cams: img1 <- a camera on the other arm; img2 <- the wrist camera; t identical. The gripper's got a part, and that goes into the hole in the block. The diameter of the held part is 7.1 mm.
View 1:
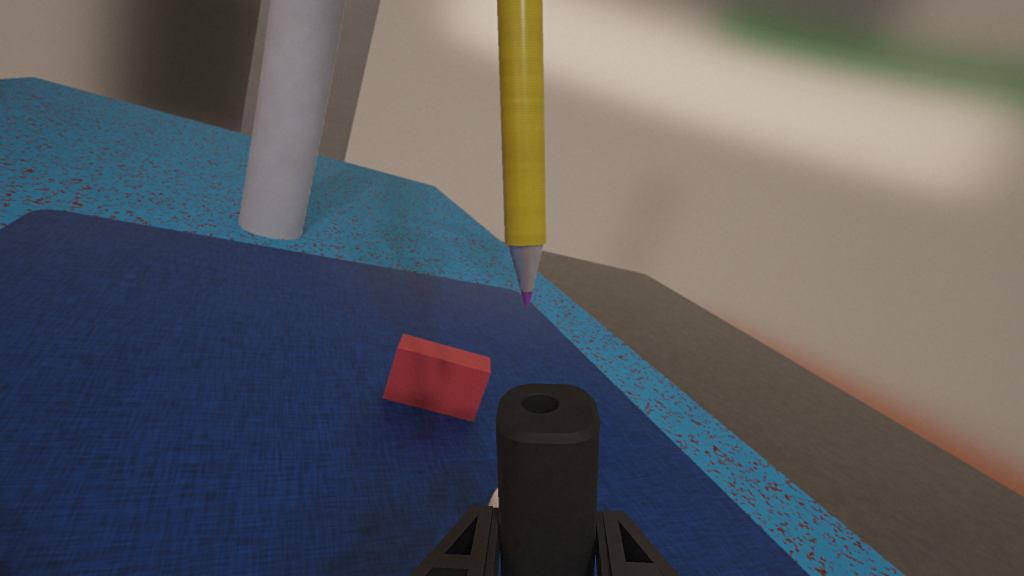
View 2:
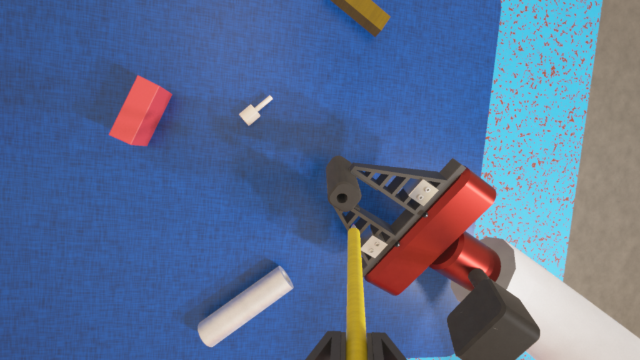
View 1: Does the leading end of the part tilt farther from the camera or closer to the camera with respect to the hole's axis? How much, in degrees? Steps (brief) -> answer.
If it were straight, the part would be seen about 70° from end-on
It's seen about 77° from end-on
Its tail end leans 77 - 70 = 7° farther from the camera, so its leading end points closer to the camera
=> 7° closer
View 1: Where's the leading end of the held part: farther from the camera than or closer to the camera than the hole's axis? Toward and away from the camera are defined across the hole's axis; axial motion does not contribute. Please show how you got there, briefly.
View 1: leading end at (527, 305), hole at (540, 402)
View 2: leading end at (353, 224), hole at (342, 198)
Let g be the gap along the axis, d the offset away from view 1's camera, and s the offset to the right in view 1
s ≈ -2.3 mm
In view 1 it looks 16.4 mm out along the axis: 0.86 g + 0.51 d + 0.01 s = 16.4
In view 2 it looks 17.2 mm out along the axis: 0.44 g - 0.62 d - 0.65 s = 17.2
Solving: g = 24.0 mm, d = -8.3 mm
=> Closer
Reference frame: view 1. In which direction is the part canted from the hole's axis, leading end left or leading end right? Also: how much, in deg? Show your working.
Leading end at (527, 305)
30 mm back along its center line: (522, 125)
If it were straight, that would be at (524, 123)
The difference has a component of 2.5 px left
At about 6.31 px/mm, that's 2.5 / 6.31 = 0.4 mm
Its tail end leans asin(0.4 / 30) = 1° that way, so its leading end points right
=> 1° right
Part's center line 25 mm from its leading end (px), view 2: (354, 245)
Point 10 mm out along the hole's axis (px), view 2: (343, 204)
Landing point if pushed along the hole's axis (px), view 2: (349, 206)
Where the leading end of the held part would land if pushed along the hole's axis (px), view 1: (528, 426)
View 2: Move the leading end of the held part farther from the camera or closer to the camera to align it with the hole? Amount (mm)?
7.5 mm closer
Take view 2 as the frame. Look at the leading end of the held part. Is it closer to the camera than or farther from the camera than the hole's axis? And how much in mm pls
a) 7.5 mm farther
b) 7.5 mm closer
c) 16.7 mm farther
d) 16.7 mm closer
a
